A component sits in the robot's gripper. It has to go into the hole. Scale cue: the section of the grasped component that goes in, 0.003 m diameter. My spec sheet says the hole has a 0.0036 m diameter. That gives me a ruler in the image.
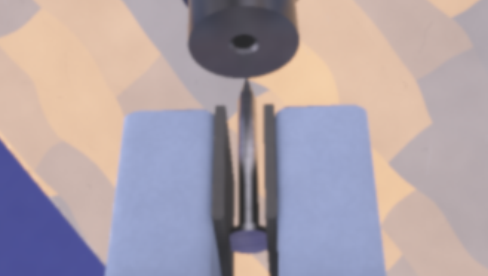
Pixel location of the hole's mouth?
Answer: (243, 44)
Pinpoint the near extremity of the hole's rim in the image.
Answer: (243, 36)
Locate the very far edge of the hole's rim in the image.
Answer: (244, 51)
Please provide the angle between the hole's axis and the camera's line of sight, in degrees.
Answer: 50°
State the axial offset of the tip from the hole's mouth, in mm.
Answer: 0.8 mm
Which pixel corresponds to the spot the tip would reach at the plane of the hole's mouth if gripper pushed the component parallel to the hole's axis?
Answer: (246, 75)
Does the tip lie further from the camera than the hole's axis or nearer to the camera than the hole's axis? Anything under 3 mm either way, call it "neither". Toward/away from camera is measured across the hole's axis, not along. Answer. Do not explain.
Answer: further
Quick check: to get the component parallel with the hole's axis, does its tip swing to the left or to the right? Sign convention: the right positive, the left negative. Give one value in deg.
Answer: -2
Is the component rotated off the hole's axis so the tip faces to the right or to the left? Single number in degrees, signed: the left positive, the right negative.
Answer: -2
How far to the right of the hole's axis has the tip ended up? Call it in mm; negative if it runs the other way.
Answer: 0.2
